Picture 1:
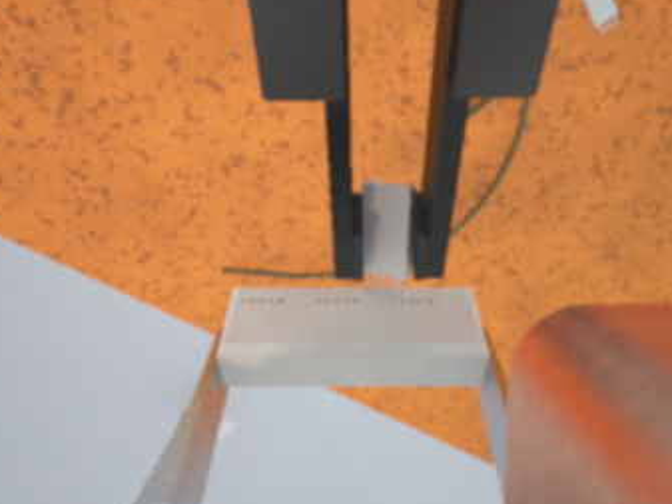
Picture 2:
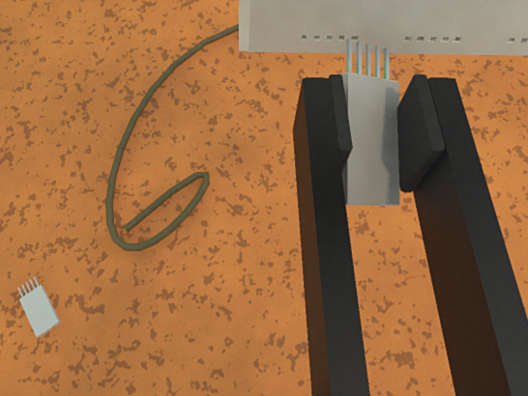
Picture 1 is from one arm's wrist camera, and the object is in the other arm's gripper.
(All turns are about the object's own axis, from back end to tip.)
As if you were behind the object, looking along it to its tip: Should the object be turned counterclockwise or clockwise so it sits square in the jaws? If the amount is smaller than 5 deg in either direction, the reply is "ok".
counterclockwise
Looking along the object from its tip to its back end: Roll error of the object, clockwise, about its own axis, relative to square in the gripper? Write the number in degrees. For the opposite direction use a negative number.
-29.5
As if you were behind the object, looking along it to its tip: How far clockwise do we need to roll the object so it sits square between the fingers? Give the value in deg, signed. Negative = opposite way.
-29.5
